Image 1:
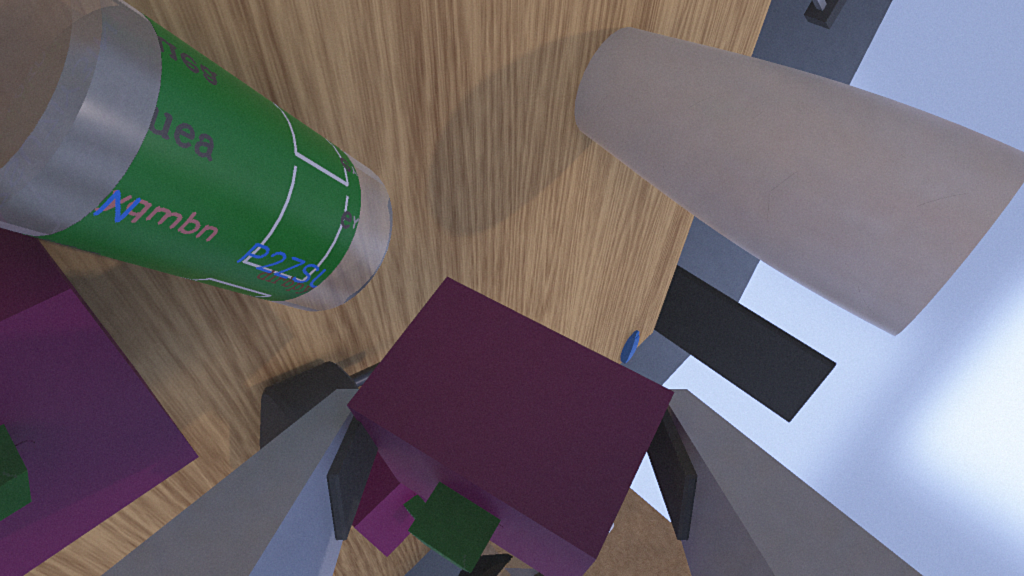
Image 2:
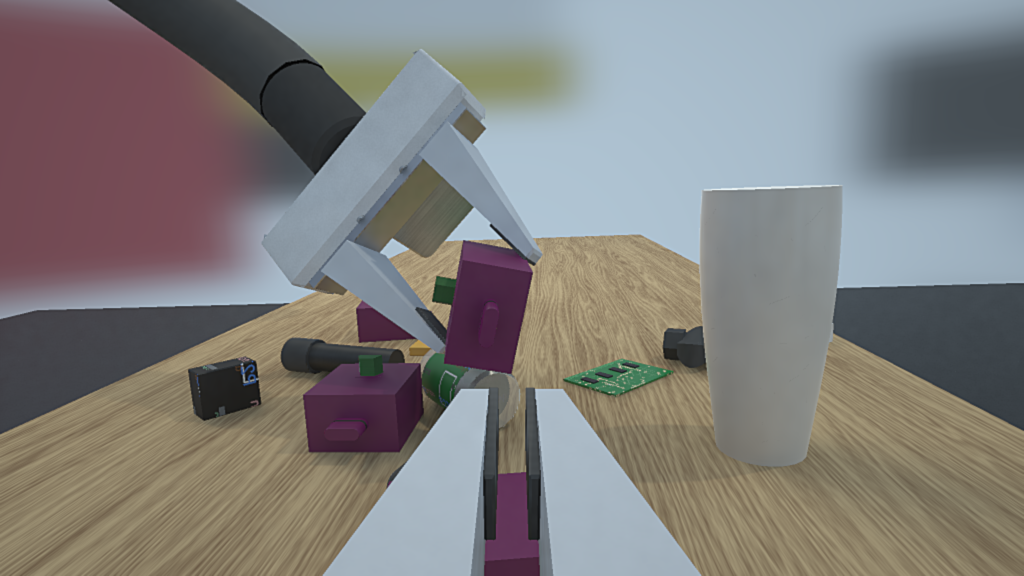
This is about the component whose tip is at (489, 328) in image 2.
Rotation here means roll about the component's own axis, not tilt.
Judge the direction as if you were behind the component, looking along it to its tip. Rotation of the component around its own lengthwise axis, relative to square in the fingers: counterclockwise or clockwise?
clockwise

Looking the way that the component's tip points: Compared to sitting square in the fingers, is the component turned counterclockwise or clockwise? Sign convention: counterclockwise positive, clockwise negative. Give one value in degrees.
-31

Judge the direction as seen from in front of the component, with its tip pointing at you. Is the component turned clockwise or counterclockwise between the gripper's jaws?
counterclockwise

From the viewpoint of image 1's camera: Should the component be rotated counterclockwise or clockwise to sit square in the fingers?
counterclockwise
